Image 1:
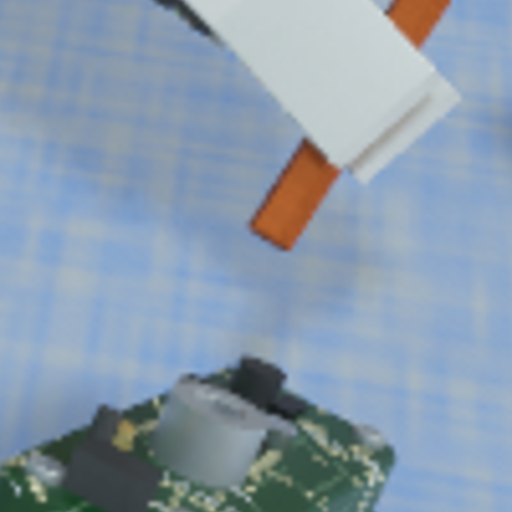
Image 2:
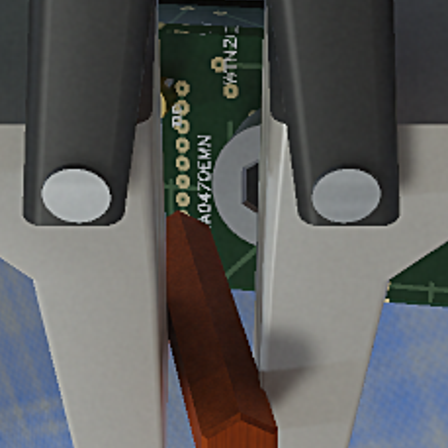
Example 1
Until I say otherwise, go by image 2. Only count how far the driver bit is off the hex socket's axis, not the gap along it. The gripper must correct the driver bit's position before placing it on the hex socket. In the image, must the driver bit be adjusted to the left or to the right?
To the right
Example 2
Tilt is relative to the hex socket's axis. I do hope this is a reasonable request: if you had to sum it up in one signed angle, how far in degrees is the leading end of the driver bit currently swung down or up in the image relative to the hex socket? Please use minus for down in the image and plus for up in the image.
+4°
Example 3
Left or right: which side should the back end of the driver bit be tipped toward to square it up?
Left
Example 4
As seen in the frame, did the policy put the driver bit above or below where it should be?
Above
